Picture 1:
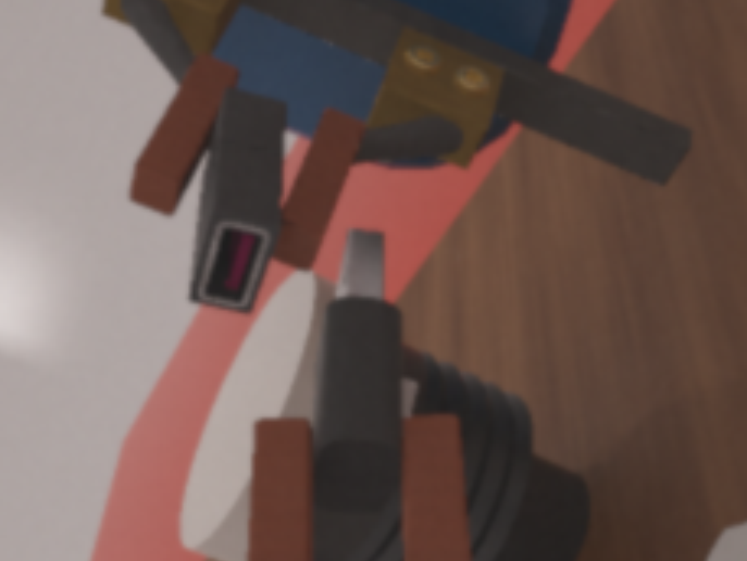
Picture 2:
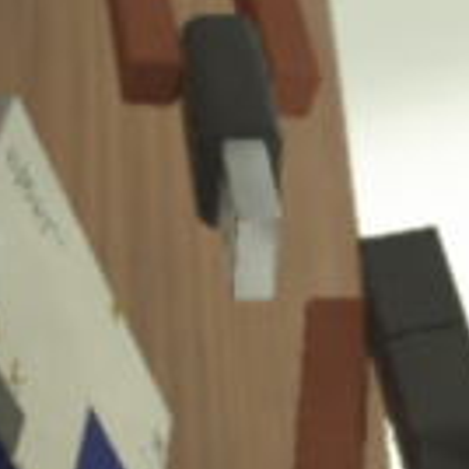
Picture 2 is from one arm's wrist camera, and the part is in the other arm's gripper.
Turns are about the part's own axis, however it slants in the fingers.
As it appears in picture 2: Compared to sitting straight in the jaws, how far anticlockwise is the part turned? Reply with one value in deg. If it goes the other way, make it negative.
+8
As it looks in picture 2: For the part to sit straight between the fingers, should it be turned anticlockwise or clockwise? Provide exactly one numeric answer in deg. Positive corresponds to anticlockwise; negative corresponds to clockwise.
-8
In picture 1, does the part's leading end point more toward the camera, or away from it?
away
